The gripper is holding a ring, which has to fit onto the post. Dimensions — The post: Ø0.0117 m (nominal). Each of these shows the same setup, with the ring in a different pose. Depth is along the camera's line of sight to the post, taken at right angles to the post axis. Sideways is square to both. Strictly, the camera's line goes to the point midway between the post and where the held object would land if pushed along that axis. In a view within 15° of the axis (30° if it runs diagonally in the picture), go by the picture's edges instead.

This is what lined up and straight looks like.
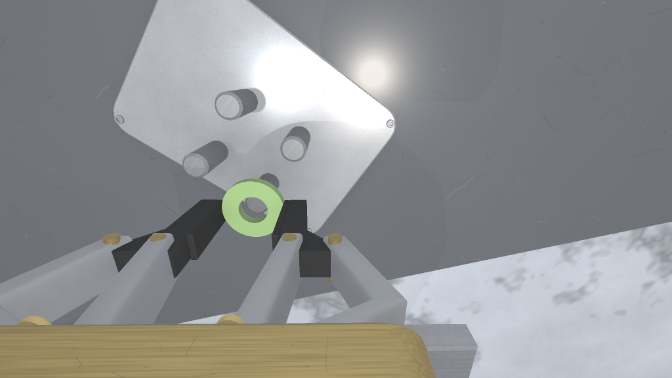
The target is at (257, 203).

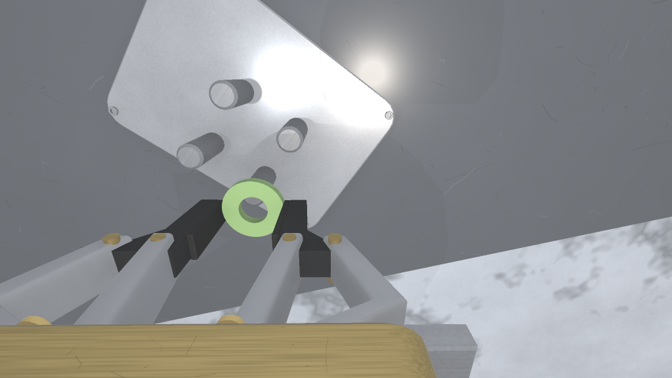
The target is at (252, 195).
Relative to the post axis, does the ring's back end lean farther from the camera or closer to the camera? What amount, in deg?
0.0 degrees
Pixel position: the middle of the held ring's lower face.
(255, 205)

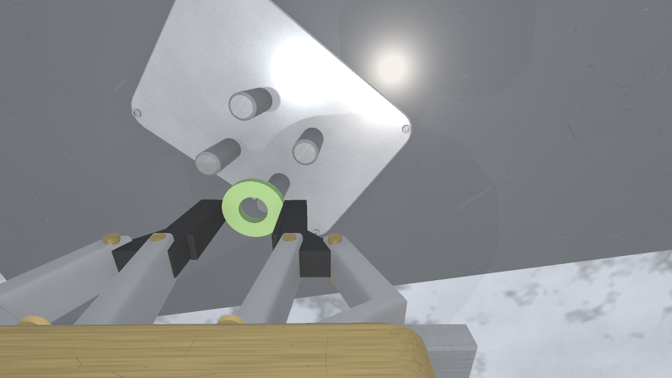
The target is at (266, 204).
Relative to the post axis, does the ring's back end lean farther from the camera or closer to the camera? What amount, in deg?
3.1 degrees closer
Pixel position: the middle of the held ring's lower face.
(255, 205)

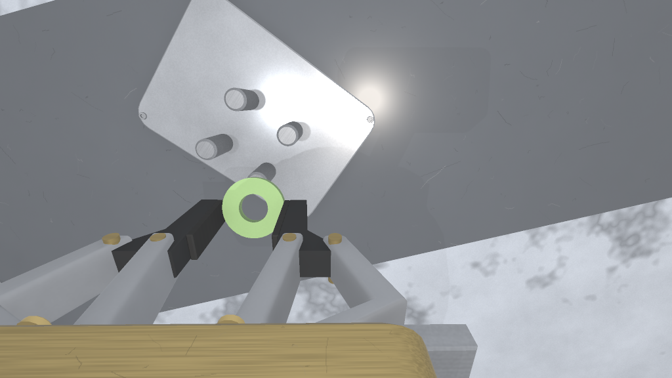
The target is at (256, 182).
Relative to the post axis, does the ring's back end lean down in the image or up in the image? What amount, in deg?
10.7 degrees up
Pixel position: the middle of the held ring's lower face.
(255, 206)

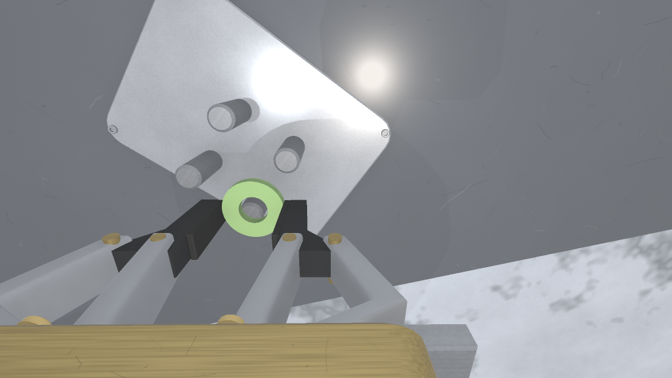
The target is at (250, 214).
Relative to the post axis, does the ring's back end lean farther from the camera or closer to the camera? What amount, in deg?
0.0 degrees
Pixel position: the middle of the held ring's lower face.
(255, 205)

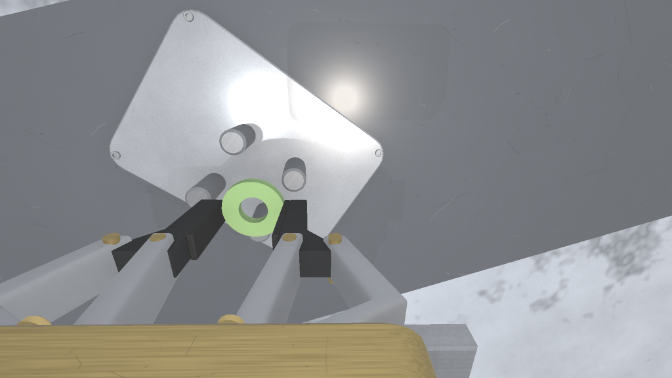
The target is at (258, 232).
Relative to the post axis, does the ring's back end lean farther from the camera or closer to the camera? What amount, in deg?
6.6 degrees farther
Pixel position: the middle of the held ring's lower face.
(255, 205)

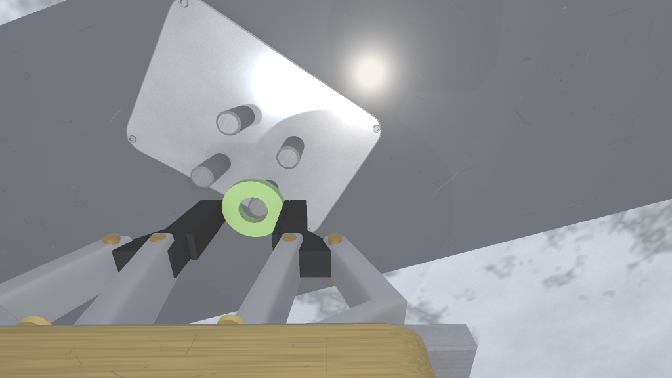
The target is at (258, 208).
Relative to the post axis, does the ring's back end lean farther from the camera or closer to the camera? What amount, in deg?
0.1 degrees farther
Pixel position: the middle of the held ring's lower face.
(255, 205)
